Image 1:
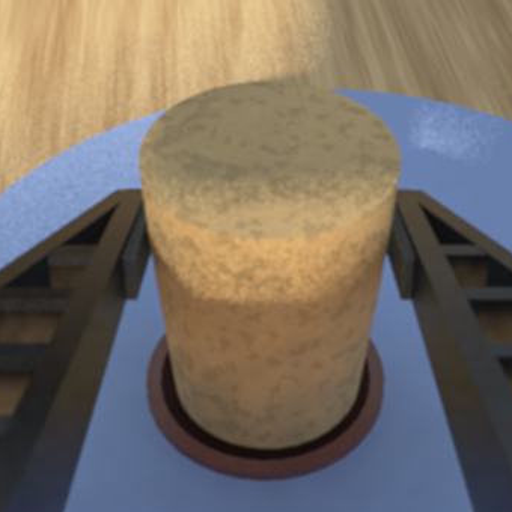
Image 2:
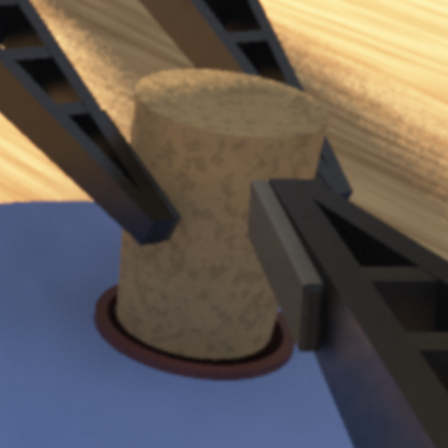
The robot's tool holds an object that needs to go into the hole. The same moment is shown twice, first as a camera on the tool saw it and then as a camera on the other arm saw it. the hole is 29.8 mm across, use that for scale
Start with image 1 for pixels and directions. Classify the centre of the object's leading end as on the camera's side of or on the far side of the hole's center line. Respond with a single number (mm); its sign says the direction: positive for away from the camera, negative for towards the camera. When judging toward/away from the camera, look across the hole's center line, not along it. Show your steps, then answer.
Image 1: leading end at [267, 373], hole at [265, 373]
Image 2: leading end at [193, 320], hole at [195, 321]
Let g be the gap along the axis, d the offset away from image 1's camera, and s the offset to the right in image 1
s ≈ 0.3 mm
In image 1 it looks 0.1 mm out along the axis: 0.65 g + 0.76 d = 0.1
In image 2 it looks 0.1 mm out along the axis: 0.9 g - 0.33 d - 0.3 s = 0.1
Solving: g = 0.2 mm, d = 0.0 mm
Answer: 0.0

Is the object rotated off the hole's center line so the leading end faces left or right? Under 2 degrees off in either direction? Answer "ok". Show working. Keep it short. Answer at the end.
Leading end at [267, 373]
30 mm back along its center line: [269, 211]
If it were straight, that would be at [268, 211]
The difference has a component of 1.0 px right
At about 8.13 px/mm, that's 1.0 / 8.13 = 0.1 mm
Its back end leans asin(0.1 / 30) = 0° that way
Answer: ok

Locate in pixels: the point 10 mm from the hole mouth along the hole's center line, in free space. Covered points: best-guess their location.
[265, 324]

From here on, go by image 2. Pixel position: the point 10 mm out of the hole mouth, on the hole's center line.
[204, 267]

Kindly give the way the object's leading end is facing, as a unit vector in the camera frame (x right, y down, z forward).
[-0.11, 0.91, 0.40]

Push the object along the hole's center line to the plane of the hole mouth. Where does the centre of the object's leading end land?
[193, 321]

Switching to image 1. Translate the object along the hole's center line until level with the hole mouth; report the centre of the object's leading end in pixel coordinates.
[267, 374]
